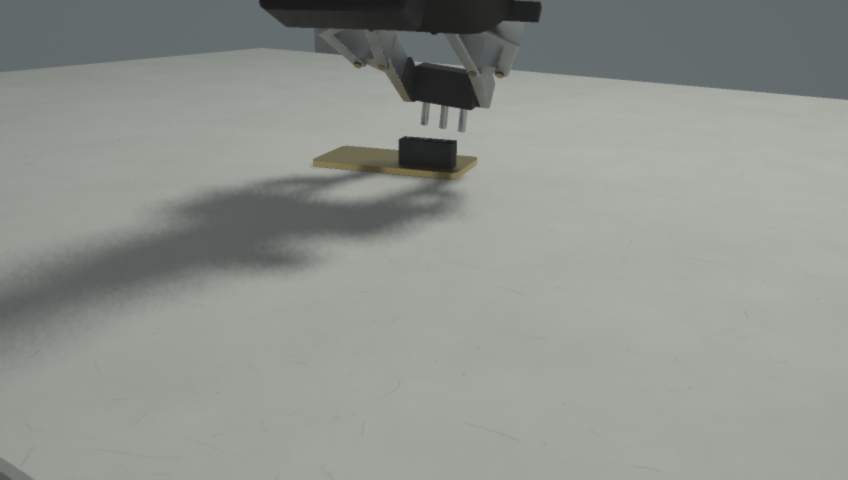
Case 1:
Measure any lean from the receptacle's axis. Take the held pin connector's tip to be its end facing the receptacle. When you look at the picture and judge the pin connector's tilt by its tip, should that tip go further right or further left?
The tip should go further right.
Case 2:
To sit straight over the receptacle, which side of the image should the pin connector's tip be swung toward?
Right
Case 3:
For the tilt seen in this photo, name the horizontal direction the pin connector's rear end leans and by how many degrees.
Right, 5°
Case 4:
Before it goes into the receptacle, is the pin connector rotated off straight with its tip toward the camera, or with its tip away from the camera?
It's rotated with its tip away from the camera.
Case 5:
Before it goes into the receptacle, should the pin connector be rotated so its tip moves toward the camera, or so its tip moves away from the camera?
It should be rotated so its tip moves toward the camera.
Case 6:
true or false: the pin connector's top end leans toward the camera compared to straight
true
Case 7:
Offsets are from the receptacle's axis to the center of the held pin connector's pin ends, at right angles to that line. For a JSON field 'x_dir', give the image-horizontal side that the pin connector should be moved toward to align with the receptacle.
left
